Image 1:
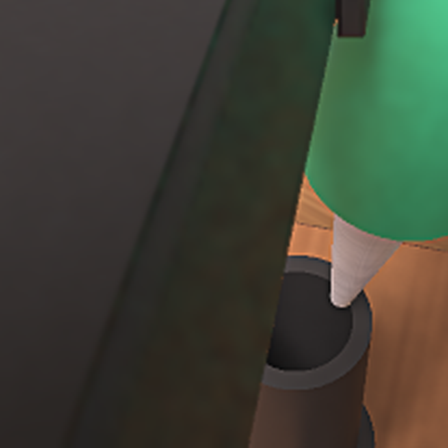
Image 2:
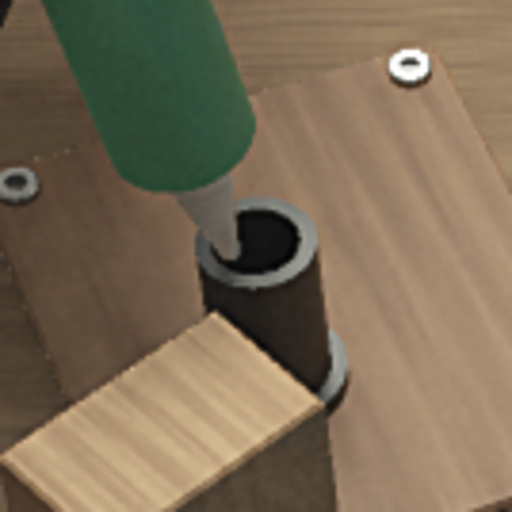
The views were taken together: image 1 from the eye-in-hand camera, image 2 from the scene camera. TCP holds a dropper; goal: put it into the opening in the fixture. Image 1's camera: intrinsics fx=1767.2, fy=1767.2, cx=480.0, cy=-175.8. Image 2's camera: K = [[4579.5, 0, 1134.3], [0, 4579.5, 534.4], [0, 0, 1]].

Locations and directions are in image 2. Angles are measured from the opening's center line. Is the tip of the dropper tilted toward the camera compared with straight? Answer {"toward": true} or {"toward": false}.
{"toward": false}
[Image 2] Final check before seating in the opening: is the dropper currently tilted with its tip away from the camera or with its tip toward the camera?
It is tilted with its tip 3° away from the camera.
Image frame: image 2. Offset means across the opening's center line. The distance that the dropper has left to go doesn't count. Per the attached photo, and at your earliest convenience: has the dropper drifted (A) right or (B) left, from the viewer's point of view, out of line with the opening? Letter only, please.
B
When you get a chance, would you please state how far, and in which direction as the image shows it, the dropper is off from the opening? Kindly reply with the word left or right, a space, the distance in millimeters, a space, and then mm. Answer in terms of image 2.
left 3.5 mm
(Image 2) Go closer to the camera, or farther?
Farther.
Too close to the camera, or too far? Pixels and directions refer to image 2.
Too close.
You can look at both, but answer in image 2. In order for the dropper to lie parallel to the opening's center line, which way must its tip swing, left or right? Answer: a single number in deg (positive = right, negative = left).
-9
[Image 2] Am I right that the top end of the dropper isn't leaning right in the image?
Yes
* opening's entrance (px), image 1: [296, 320]
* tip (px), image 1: [341, 297]
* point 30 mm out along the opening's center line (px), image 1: [309, 142]
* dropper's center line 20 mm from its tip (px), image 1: [384, 187]
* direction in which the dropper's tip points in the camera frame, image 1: [-0.26, 0.71, 0.66]
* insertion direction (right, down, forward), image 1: [-0.11, 0.74, 0.67]
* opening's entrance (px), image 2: [255, 241]
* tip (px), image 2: [230, 253]
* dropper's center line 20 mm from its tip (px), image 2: [192, 159]
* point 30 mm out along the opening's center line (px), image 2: [233, 84]
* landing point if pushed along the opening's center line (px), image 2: [231, 263]
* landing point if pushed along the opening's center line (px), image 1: [340, 308]
